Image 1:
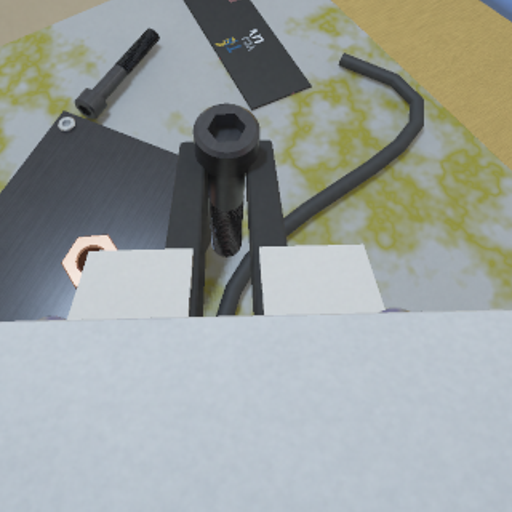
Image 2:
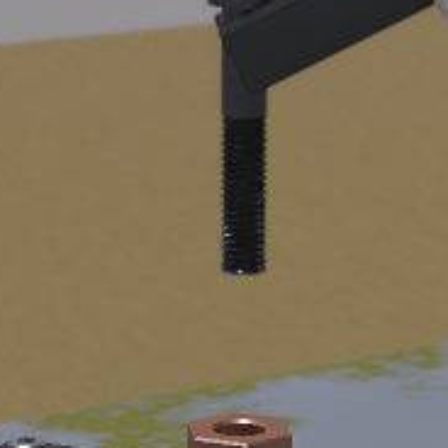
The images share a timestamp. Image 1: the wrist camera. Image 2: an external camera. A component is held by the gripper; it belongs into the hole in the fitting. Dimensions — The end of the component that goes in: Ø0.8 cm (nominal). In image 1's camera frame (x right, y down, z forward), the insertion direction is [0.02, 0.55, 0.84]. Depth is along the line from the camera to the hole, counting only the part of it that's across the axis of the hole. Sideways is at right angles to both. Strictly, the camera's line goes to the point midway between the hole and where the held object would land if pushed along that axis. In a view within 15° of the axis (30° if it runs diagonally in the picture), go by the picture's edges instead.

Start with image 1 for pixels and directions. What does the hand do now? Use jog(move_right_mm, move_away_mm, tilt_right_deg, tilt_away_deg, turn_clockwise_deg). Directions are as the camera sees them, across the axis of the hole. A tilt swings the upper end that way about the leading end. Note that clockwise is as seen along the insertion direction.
jog(-36.0, 16.3, -1, 0, 0)
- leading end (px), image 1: (226, 243)
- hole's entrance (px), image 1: (91, 259)
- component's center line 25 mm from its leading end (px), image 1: (226, 199)
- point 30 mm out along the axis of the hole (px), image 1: (63, 213)
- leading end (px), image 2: (243, 270)
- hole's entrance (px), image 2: (239, 427)
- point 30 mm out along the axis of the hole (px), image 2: (240, 244)
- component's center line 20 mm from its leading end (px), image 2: (243, 154)
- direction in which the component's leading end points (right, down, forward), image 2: [-0.03, 0.96, 0.28]
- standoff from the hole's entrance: 15.6 mm
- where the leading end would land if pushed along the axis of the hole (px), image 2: (243, 359)
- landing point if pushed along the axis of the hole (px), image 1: (228, 265)
